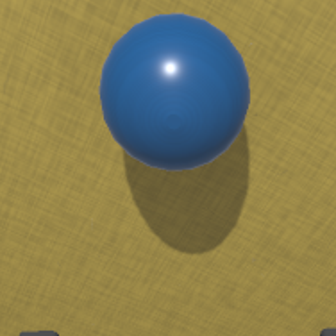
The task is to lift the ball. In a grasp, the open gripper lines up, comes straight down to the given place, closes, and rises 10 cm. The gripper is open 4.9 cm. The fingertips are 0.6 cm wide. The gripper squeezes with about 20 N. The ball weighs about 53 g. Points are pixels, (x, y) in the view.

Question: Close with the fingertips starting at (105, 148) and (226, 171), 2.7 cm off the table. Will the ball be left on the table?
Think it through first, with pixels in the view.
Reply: Way in: clear.
The fingers overlap it by 1.5 cm from their tips.
They only catch its edge, so the first finger pushes it aside.
Answer: Yes
